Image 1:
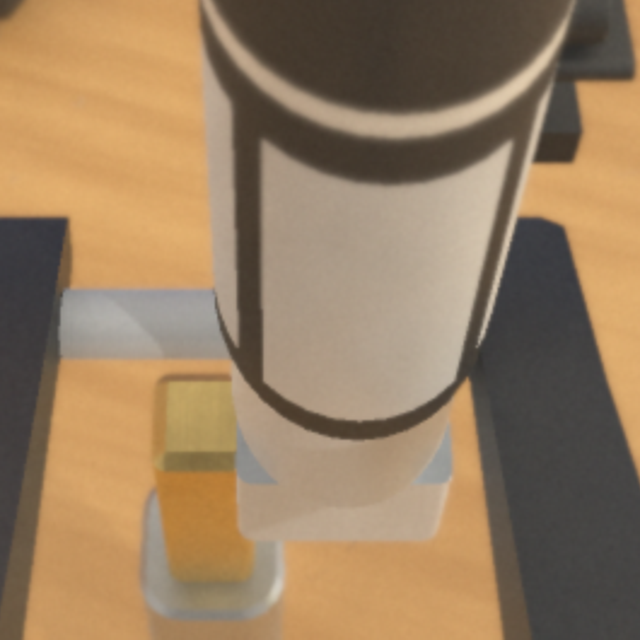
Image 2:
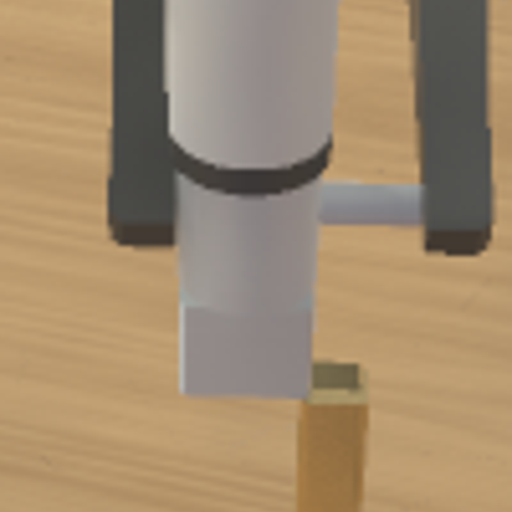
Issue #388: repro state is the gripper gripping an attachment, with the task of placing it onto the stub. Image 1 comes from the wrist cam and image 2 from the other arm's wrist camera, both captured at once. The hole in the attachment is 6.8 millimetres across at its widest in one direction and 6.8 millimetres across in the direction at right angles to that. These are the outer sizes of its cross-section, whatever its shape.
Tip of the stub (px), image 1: [202, 415]
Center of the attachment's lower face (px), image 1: [335, 442]
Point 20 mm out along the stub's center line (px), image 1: [190, 273]
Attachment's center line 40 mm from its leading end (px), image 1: [369, 98]
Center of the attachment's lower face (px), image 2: [245, 361]
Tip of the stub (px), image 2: [335, 376]
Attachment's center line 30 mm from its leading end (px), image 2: [251, 72]
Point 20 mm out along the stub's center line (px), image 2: [345, 190]
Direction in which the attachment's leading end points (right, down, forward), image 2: [-0.04, 0.79, 0.62]
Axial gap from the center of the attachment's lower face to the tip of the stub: 0 mm
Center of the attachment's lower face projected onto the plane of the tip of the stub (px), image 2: [245, 363]
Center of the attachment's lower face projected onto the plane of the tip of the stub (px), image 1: [335, 443]
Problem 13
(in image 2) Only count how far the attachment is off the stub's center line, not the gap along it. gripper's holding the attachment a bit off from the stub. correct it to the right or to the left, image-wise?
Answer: to the right
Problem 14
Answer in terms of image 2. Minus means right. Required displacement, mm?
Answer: -9 mm
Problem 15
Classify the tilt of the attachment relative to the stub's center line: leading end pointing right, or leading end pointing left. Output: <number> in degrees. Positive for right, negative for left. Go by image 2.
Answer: 0
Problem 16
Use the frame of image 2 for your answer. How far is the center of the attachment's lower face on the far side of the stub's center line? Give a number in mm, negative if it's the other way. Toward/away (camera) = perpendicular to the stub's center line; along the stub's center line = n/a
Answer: 2
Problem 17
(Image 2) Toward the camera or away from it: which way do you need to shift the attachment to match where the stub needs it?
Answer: Toward
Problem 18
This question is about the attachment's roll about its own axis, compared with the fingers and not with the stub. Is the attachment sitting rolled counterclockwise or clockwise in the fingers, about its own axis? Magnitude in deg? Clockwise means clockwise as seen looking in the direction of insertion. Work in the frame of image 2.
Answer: 0°
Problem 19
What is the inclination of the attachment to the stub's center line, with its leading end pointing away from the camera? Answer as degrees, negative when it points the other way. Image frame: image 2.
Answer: 0
